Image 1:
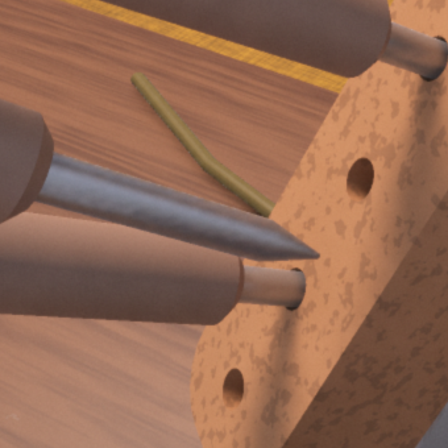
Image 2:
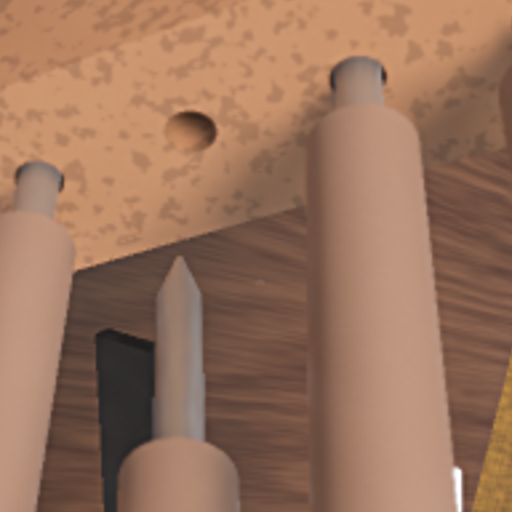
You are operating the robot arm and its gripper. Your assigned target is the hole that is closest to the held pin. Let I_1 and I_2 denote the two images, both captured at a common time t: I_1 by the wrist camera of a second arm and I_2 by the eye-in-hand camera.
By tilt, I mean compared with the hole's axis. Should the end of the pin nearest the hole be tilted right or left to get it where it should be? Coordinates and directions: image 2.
right
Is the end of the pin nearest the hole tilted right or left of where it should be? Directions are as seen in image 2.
left
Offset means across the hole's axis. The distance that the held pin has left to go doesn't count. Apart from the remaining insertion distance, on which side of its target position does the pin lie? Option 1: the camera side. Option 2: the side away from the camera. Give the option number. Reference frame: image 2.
2
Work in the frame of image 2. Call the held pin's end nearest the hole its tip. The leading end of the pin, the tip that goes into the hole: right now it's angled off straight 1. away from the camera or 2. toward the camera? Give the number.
1
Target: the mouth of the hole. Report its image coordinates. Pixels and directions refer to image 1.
[360, 179]
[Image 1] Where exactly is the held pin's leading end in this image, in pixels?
[318, 256]
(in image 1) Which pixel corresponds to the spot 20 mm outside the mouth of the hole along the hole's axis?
[240, 153]
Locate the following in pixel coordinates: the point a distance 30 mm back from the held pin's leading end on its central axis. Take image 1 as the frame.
[101, 193]
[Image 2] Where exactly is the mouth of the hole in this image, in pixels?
[190, 131]
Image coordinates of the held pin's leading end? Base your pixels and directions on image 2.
[179, 258]
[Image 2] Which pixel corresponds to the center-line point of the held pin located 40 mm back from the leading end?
[178, 484]
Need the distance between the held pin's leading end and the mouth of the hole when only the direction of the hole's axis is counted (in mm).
9.2 mm
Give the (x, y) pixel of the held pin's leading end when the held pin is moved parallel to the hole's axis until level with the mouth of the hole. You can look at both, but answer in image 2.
[183, 210]
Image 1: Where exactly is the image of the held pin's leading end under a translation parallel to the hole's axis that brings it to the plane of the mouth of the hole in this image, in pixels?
[371, 263]
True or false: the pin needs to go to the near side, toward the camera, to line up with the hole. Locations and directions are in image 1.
False
